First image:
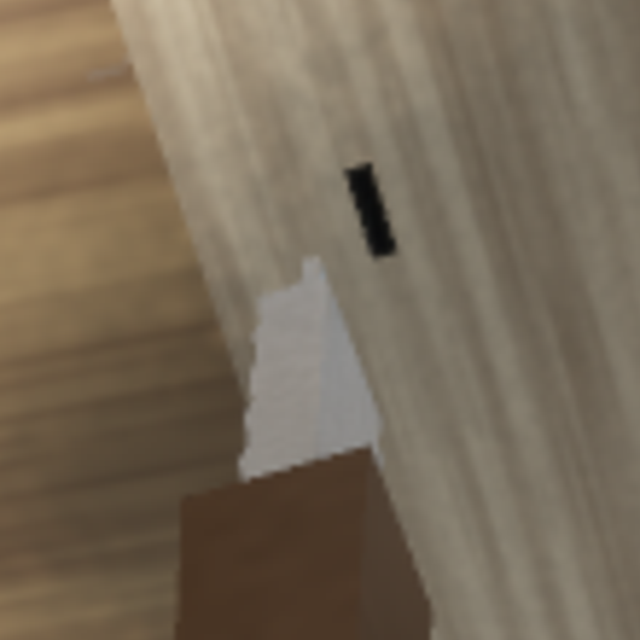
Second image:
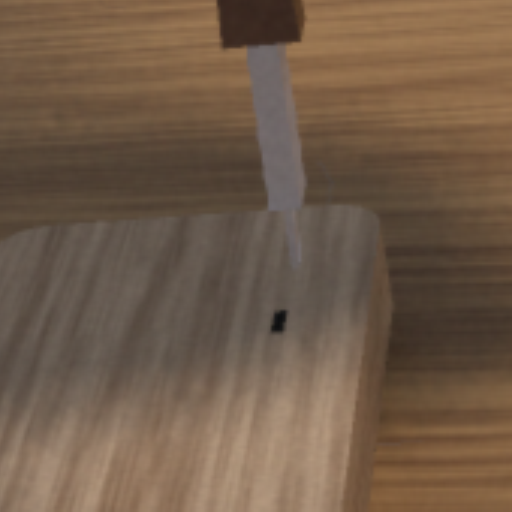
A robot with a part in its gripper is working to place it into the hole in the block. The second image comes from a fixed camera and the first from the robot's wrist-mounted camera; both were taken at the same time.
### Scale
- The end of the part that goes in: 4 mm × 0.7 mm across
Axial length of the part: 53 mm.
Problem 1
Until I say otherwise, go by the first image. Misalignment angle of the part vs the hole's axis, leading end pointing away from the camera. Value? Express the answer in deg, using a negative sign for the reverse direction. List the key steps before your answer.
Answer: If it were straight, the part would be seen about 21° from end-on
It's seen about 26° from end-on
Its back end leans 26 - 21 = 5° away from the camera, so its leading end points towards the camera
Answer: -5

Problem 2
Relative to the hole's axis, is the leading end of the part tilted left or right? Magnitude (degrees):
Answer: 1° left

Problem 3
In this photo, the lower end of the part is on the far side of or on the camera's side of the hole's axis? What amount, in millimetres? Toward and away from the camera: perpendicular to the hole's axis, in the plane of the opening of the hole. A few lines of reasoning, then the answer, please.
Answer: The first image: leading end at (325, 295), hole at (371, 211)
The second image: leading end at (297, 261), hole at (278, 321)
Let g be the gap along the axis, d the offset away from the first image's camera, and s the offset to the right in the first image
s ≈ -1.7 mm
In the first image it looks 3.9 mm out along the axis: 0.33 g + 0.94 d + 0.02 s = 3.9
In the second image it looks 5.2 mm out along the axis: 0.9 g + 0.37 d + 0.23 s = 5.2
Solving: g = 5.2 mm, d = 2.3 mm
Answer: 2.3 mm to the far side

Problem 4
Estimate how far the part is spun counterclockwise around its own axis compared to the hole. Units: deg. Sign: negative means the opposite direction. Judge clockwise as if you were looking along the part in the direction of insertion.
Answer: 2

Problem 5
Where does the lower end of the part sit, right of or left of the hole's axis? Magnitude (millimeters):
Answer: 1.7 mm left

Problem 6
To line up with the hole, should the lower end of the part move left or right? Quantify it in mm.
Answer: 1.7 mm right

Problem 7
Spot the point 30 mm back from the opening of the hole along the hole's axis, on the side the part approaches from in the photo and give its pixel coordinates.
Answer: (346, 490)

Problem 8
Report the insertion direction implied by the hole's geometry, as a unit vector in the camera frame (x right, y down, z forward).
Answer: [0.03, -0.36, 0.93]

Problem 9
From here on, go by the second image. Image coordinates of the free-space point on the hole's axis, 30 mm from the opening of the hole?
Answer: (229, 24)

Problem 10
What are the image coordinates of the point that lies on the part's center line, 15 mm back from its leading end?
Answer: (274, 109)

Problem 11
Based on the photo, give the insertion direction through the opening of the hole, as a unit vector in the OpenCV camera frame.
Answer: [0.18, 0.96, 0.20]

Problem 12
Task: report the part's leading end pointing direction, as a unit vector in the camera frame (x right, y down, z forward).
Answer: [0.16, 0.98, 0.13]

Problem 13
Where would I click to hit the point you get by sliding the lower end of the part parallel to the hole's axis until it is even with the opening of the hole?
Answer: (305, 313)

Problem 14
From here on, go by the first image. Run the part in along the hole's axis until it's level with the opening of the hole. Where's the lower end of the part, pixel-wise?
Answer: (330, 253)
